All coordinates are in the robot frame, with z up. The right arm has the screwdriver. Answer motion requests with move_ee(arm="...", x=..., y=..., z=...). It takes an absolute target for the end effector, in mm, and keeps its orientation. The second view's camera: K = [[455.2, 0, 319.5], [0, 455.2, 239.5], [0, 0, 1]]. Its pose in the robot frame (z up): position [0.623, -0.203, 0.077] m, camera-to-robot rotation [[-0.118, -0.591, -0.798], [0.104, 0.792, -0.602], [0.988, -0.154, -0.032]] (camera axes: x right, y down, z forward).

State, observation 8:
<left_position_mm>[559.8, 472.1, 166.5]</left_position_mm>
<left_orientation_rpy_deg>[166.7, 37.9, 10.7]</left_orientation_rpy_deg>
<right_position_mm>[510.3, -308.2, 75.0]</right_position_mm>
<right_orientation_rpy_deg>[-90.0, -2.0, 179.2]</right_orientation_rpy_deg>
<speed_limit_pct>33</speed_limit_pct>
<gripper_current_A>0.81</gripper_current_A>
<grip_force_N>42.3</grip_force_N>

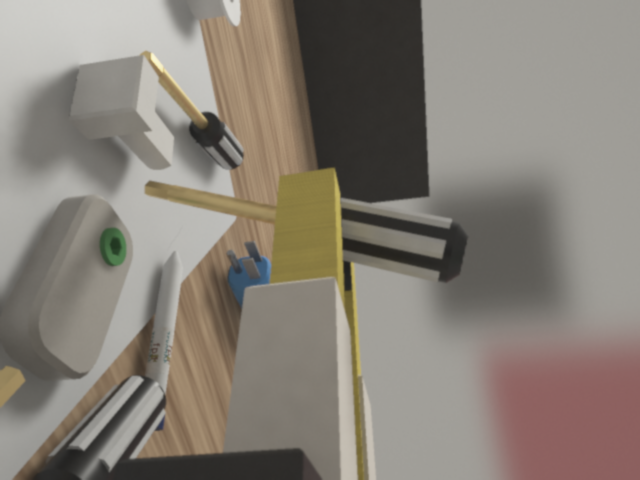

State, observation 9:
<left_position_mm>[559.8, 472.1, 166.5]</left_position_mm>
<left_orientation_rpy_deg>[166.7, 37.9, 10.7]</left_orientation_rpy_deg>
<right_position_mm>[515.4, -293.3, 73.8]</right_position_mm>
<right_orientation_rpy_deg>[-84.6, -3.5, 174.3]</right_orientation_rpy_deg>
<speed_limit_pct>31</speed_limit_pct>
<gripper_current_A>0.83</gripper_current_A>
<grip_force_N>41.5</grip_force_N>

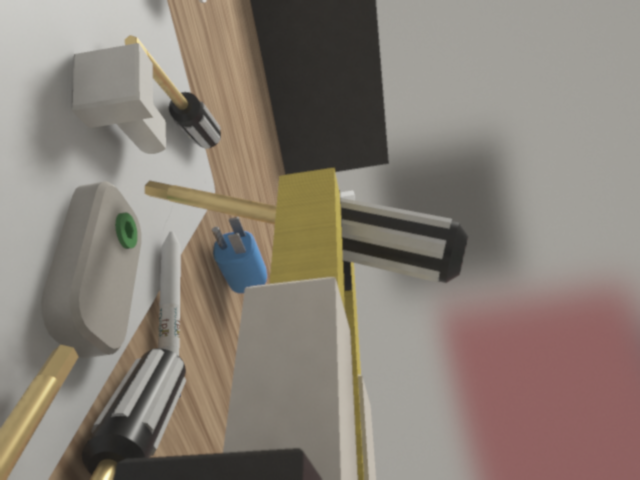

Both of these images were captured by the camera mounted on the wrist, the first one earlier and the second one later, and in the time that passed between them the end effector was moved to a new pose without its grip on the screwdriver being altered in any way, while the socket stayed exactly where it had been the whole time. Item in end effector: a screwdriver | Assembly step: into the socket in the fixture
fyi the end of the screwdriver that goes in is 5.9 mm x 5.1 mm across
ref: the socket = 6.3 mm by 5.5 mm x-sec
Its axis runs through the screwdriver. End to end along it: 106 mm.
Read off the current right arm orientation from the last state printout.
[-84.6, -3.5, 174.3]

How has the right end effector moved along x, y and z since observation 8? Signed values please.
[5.1, 14.9, -1.2]

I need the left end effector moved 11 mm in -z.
move_ee(arm="left", x=559.8, y=472.1, z=155.5)
